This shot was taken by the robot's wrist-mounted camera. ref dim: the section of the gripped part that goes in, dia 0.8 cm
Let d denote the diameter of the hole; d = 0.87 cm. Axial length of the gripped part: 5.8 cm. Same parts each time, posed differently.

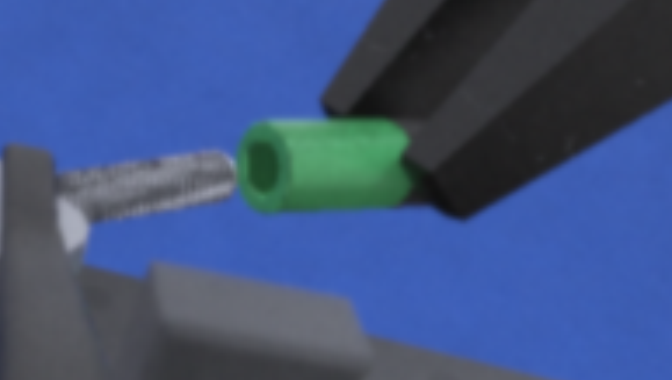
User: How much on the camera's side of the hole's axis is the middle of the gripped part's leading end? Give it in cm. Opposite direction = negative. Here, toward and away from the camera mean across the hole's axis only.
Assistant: 0.56
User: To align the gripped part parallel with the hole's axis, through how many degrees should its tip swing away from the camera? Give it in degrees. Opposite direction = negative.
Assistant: -10
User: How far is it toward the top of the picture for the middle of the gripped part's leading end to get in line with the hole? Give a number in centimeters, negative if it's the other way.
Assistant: 0.12

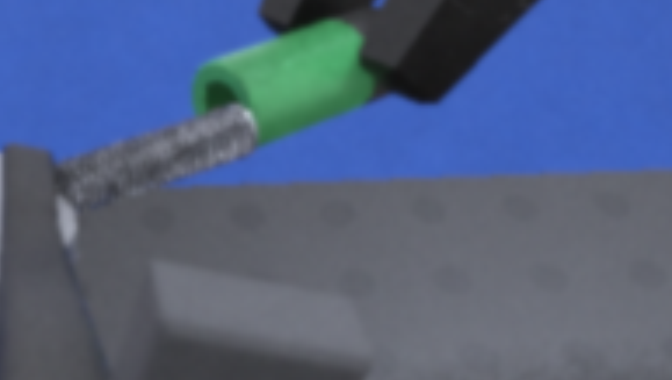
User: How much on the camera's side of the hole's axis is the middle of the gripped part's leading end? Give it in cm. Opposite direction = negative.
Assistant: 0.61
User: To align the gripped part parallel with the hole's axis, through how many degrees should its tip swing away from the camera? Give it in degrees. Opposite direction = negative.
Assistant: 4
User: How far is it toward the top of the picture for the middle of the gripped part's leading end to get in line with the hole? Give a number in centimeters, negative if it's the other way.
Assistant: 0.39

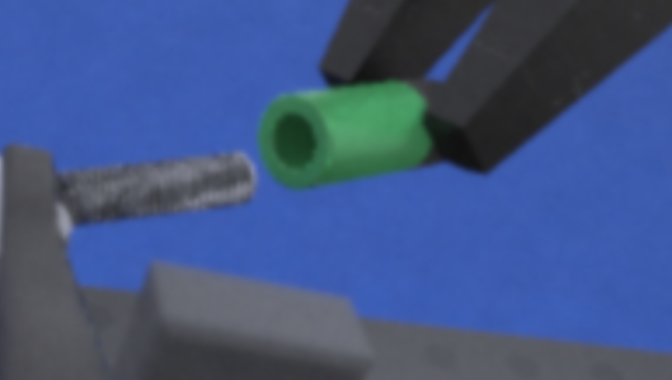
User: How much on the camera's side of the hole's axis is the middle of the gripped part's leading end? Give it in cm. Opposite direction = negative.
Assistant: 0.02
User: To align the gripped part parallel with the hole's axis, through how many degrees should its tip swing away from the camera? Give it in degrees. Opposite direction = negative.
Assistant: 9
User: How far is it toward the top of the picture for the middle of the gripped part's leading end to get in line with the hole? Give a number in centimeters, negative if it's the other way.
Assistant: 0.41
